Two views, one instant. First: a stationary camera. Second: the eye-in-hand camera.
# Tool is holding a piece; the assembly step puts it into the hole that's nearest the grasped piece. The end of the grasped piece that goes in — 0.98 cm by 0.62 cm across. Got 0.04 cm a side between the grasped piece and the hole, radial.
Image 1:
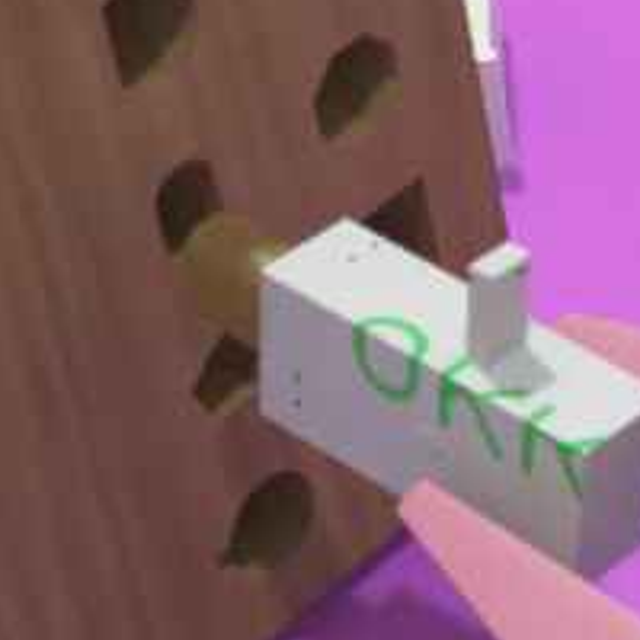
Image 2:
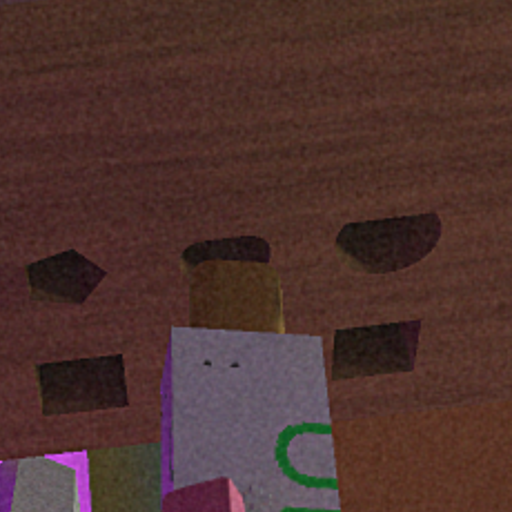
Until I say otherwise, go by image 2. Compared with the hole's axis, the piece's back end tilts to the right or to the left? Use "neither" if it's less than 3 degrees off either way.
left

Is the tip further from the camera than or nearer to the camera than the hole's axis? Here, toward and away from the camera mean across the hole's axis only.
nearer

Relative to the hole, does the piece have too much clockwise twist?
Yes.

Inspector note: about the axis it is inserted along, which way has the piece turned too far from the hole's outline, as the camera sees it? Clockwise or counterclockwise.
clockwise

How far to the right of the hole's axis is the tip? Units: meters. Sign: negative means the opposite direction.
0.001

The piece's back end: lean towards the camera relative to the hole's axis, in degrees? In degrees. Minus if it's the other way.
0

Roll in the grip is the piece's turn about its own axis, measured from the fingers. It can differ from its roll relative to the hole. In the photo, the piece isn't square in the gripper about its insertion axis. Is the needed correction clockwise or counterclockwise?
Counterclockwise

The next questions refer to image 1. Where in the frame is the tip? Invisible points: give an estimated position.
[208, 262]

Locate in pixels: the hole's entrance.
[190, 213]

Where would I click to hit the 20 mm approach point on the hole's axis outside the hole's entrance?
[353, 290]

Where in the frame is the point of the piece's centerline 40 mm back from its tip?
[566, 466]

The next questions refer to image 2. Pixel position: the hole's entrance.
[224, 258]

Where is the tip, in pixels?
[233, 278]

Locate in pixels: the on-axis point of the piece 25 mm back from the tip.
[245, 478]

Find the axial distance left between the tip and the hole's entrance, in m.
0.006 m

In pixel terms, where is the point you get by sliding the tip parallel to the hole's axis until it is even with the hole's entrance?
[224, 235]

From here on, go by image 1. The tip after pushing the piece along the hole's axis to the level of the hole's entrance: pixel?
[157, 237]

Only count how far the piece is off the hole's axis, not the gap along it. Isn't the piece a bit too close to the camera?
Yes
